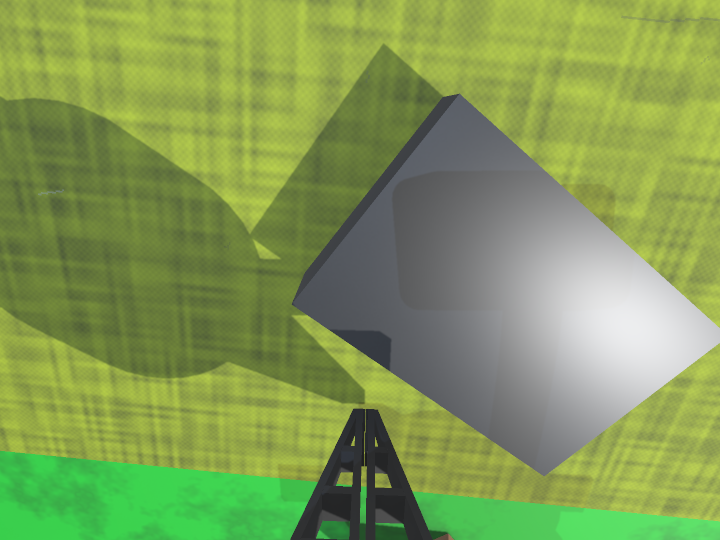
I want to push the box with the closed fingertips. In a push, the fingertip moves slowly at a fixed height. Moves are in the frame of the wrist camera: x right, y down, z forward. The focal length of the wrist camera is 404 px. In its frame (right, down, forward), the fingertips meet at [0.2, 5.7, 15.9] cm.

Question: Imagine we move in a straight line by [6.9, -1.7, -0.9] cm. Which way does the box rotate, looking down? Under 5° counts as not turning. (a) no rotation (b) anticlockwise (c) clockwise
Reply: b

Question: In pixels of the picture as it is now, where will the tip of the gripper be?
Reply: [550, 378]

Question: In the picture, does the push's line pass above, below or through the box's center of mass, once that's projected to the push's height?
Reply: Below it
